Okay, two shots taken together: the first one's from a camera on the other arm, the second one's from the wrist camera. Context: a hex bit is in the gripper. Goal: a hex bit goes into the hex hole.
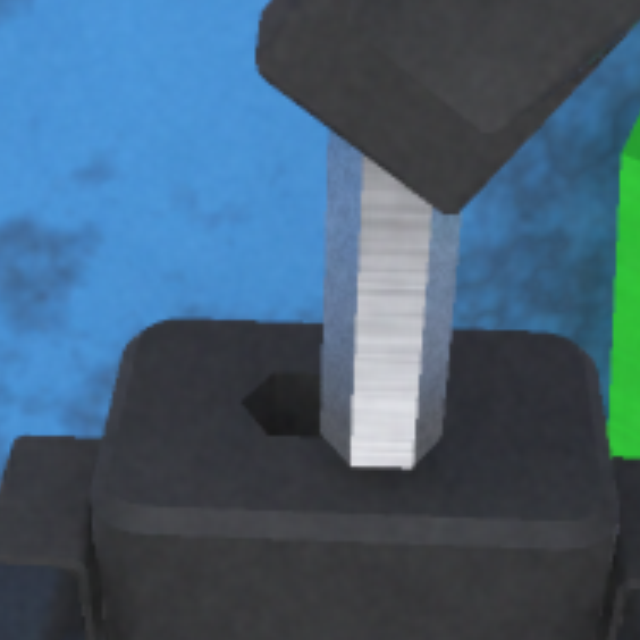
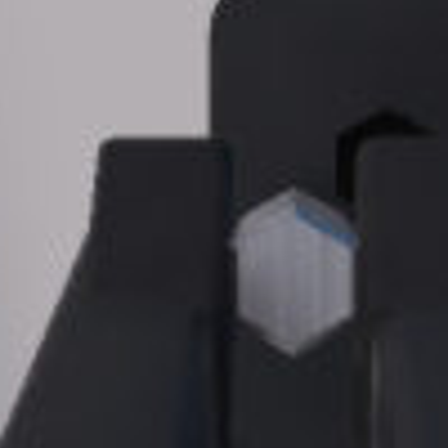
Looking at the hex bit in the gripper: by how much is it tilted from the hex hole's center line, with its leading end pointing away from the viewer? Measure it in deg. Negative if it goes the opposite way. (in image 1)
-1

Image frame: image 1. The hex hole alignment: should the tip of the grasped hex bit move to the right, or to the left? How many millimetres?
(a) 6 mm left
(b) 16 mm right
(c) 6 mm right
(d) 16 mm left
a

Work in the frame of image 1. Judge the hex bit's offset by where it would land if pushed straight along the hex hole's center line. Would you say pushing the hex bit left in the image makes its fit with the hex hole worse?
No

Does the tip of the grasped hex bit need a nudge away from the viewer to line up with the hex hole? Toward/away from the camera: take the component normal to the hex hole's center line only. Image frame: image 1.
Yes

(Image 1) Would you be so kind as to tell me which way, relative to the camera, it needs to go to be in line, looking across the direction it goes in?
Away from the camera
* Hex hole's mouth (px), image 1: (301, 404)
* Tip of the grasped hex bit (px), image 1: (380, 440)
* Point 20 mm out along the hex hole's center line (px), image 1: (303, 175)
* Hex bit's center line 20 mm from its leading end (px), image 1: (394, 198)
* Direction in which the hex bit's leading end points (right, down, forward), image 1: [-0.04, 0.75, 0.66]
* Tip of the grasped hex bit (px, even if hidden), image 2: (294, 243)
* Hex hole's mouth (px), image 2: (389, 166)
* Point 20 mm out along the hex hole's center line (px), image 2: (398, 169)
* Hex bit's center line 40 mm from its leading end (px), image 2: (294, 280)
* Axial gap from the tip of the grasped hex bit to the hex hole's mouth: 2 mm
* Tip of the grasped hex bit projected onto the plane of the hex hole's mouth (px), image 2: (294, 242)
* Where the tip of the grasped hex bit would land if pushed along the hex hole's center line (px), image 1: (379, 465)

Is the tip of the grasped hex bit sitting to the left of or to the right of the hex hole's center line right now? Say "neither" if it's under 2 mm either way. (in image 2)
Left

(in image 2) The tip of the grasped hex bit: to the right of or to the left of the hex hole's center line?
Left
